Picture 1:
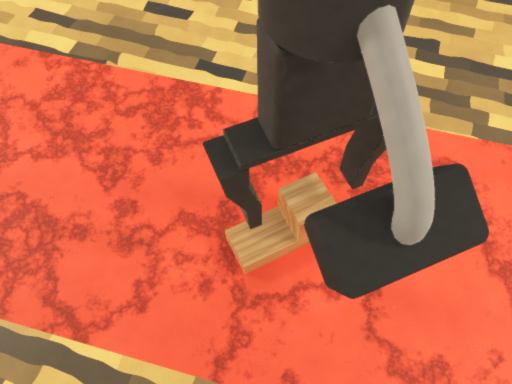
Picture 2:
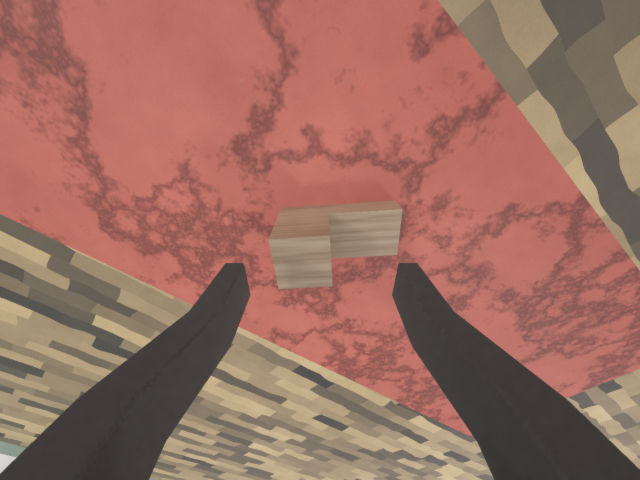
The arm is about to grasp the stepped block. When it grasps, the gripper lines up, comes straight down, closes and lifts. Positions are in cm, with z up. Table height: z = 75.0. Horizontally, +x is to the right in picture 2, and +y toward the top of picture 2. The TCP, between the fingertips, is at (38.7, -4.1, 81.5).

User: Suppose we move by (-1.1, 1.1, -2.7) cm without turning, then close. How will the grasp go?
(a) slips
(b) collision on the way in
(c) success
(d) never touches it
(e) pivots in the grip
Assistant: c

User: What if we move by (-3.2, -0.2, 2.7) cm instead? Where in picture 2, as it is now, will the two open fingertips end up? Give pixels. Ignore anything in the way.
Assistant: (134, 336) and (323, 336)

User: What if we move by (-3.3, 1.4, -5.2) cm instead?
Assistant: (214, 208) and (320, 208)

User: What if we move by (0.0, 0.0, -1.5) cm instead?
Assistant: (256, 261) and (386, 261)

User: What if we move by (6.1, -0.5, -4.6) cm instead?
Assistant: (366, 239) and (470, 239)

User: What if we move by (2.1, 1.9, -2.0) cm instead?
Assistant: (296, 222) and (433, 222)

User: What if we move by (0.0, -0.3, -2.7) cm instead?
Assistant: (262, 252) and (380, 252)

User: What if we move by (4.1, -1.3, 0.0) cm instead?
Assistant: (339, 301) and (478, 301)
